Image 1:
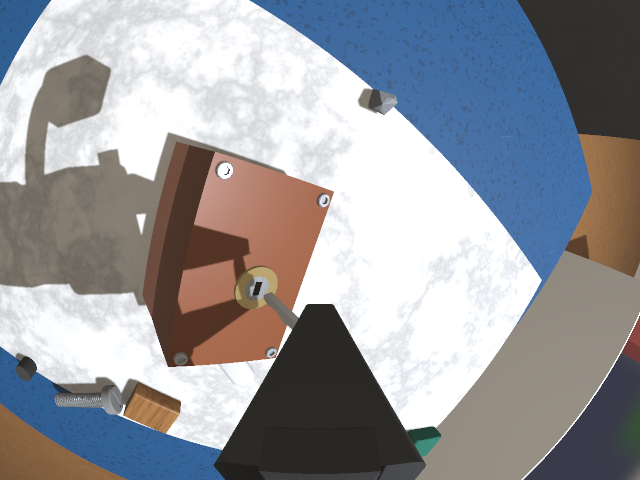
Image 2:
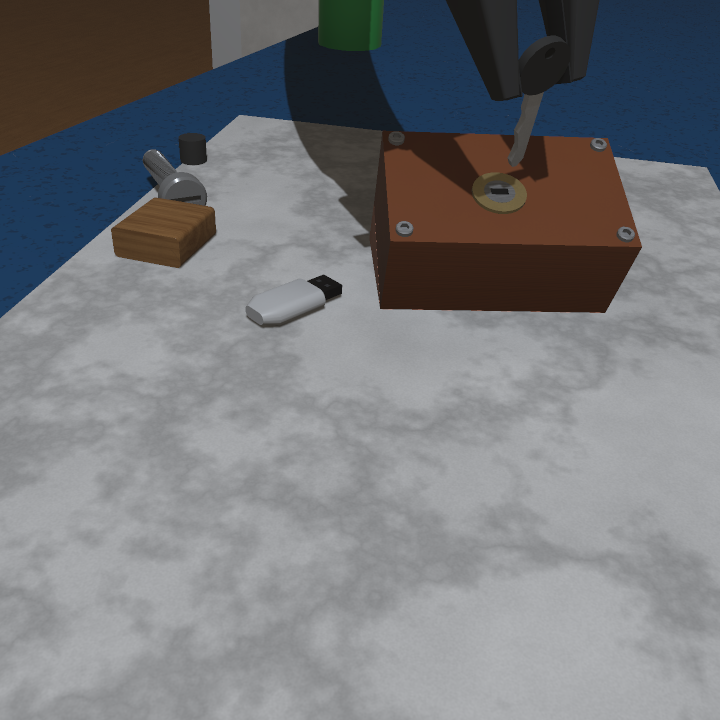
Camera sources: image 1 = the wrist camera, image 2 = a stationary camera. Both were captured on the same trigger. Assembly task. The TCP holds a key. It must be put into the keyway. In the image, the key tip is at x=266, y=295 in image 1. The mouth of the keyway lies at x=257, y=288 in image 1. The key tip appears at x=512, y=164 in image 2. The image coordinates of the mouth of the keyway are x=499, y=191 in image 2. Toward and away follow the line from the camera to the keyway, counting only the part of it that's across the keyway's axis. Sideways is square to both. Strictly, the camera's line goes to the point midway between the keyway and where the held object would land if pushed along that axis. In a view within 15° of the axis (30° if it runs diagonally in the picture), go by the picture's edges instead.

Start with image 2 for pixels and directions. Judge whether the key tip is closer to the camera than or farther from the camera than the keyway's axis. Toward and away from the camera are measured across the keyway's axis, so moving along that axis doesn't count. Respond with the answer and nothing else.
farther

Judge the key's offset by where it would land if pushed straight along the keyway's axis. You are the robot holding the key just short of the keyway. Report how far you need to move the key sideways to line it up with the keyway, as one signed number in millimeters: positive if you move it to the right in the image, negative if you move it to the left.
-1.6 mm

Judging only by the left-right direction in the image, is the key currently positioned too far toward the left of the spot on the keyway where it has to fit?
No

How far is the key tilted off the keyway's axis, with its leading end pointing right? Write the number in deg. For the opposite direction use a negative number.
0.3

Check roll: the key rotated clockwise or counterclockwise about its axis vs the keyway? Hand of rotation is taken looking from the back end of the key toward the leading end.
counterclockwise

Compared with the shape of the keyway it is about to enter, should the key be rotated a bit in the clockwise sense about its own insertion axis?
Yes
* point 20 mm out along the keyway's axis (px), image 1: x=280, y=311
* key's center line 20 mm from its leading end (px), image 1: x=292, y=321
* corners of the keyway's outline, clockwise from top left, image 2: x=490, y=188, x=507, y=188, x=509, y=194, x=491, y=194
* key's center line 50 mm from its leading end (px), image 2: x=548, y=44
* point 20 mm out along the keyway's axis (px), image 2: x=511, y=151
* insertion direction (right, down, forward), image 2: [-0.07, 0.55, 0.83]
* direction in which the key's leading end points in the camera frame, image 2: [-0.06, 0.56, 0.83]
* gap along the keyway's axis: 1.15 cm
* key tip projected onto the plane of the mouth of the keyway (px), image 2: x=505, y=186
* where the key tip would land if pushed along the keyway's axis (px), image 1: x=253, y=283
